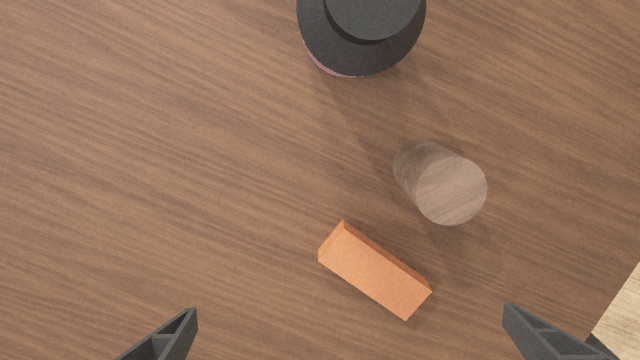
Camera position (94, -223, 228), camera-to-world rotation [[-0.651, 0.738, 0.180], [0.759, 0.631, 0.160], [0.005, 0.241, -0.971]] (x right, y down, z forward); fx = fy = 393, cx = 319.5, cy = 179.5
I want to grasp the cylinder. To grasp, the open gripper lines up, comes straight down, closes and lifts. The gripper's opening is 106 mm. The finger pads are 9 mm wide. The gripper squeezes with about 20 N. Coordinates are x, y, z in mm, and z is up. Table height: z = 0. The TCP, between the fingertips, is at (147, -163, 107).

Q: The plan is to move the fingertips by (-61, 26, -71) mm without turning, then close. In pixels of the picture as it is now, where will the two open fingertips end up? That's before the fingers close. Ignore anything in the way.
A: (352, 184) and (561, 181)

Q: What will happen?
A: It's held firmly, and lifts cleanly.

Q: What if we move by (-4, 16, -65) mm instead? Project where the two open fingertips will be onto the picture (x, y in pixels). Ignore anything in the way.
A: (264, 257) and (471, 254)

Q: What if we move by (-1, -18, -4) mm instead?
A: (160, 279) and (464, 275)

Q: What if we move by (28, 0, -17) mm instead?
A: (169, 340) and (432, 336)

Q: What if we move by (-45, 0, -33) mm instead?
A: (286, 197) and (546, 193)

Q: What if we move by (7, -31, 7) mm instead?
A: (97, 291) and (429, 286)

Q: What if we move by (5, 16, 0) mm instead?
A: (226, 354) and (523, 350)

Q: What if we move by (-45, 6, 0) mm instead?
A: (294, 237) and (616, 232)
